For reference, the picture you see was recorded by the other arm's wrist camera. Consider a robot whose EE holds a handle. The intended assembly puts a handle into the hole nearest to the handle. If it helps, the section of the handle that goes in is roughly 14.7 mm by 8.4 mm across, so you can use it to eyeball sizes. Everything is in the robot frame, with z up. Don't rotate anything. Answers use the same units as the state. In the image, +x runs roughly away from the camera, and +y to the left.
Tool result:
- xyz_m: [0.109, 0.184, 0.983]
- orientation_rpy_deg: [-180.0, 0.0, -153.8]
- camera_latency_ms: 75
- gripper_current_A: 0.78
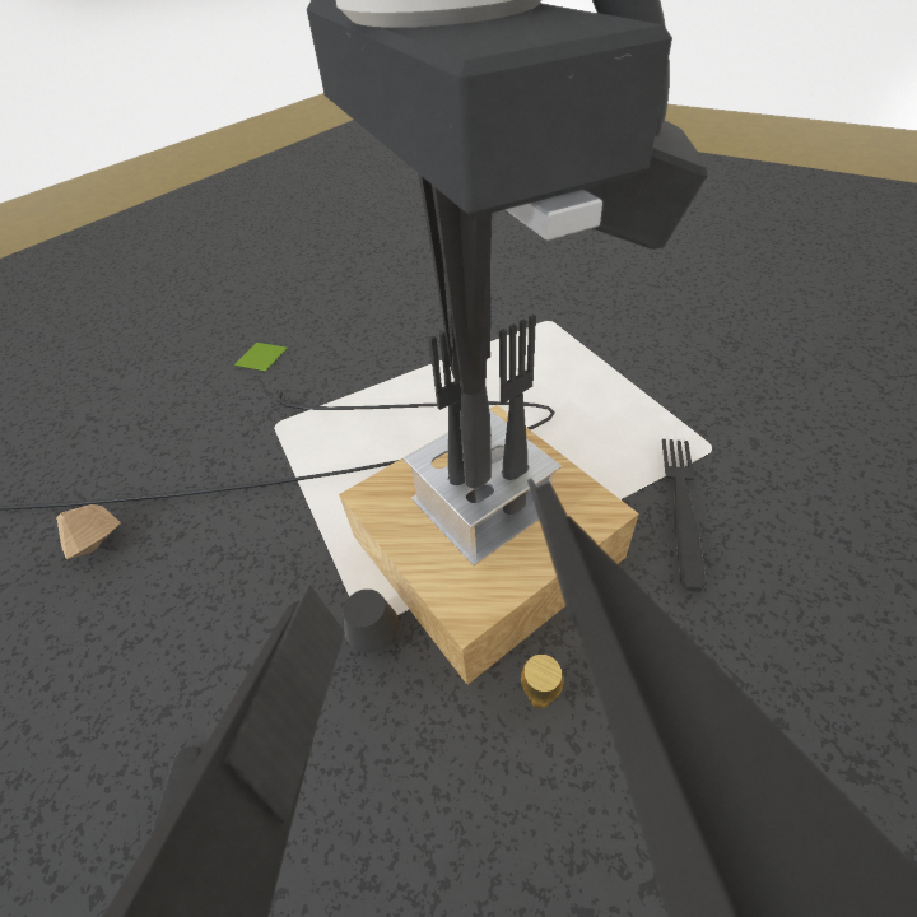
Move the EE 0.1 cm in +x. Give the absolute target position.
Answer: [0.110, 0.184, 0.983]
